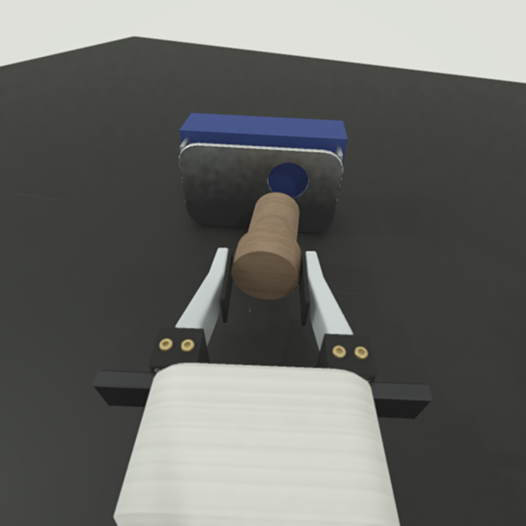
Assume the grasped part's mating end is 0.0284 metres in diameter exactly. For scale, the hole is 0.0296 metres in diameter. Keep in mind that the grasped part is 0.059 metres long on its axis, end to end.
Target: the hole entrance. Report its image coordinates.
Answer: (287, 181)
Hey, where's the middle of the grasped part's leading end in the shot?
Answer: (276, 212)
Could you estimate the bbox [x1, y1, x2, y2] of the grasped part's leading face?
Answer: [255, 192, 299, 230]
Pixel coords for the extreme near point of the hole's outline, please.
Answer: (289, 162)
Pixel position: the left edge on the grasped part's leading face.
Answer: (254, 210)
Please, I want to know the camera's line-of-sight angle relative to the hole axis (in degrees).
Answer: 29
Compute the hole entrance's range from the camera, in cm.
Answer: 24.1 cm
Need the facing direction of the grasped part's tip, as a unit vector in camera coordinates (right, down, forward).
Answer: [0.14, -0.67, 0.73]
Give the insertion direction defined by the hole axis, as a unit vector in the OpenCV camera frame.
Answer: [0.08, -0.69, 0.72]
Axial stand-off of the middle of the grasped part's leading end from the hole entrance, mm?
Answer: 40 mm
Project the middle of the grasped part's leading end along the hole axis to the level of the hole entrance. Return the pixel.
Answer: (279, 180)
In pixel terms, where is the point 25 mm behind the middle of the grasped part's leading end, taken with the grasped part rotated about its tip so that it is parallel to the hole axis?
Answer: (274, 236)
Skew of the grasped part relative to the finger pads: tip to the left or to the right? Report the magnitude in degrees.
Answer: 6° right
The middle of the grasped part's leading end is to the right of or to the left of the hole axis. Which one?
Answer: Left
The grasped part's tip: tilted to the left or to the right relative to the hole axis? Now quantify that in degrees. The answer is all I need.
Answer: 3° right
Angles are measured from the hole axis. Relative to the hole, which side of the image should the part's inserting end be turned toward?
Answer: Left
